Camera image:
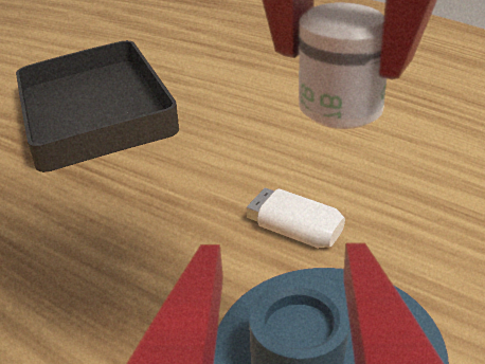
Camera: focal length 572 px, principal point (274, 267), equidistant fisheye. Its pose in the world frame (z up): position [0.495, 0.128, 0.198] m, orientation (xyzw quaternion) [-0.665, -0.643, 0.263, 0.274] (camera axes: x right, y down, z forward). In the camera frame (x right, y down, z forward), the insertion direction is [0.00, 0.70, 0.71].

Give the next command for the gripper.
Move the held component 8.4 mm left and 2.2 mm toward the camera. Then guide it straight in.
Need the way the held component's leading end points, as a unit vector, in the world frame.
[0.00, 0.01, -1.00]
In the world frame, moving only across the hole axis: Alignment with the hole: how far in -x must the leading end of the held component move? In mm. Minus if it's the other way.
-1.0
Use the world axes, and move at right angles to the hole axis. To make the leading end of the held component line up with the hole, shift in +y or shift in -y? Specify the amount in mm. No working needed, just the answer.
8.6 mm -y
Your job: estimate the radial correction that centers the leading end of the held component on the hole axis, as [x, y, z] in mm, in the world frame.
[1.0, -8.6, 0.0]
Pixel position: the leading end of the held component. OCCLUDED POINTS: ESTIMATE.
(340, 110)
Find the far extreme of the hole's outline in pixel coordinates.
(302, 291)
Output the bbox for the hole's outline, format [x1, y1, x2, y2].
[264, 291, 334, 345]
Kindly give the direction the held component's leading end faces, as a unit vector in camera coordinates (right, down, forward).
[0.01, 0.70, 0.71]
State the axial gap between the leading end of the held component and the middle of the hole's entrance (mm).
88.1
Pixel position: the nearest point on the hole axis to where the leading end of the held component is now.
(310, 112)
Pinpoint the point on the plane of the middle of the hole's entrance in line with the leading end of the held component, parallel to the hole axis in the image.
(322, 314)
